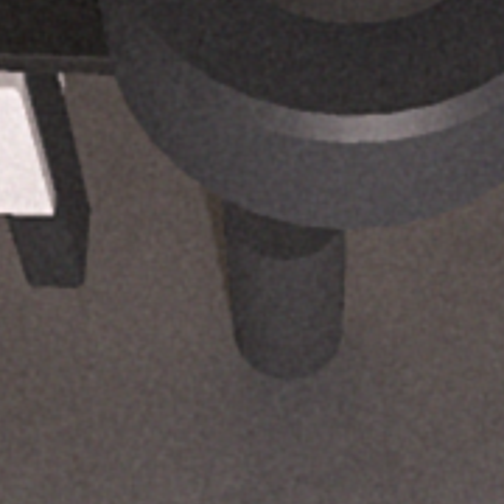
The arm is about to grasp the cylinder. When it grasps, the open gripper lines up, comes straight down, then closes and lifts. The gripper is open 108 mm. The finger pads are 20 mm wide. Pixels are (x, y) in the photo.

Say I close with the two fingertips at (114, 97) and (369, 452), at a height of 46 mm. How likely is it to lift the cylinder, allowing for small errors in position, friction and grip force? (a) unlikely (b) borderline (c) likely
c
